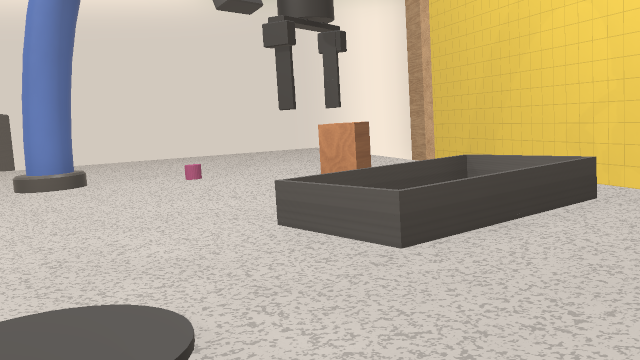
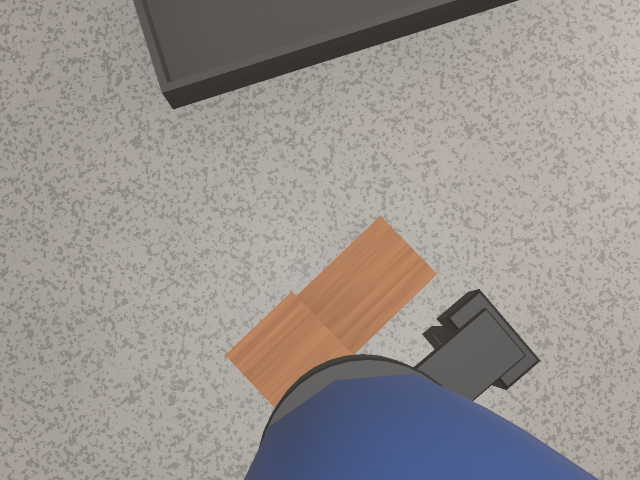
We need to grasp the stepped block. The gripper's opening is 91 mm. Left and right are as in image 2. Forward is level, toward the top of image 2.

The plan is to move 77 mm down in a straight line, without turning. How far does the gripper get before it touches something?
All the way
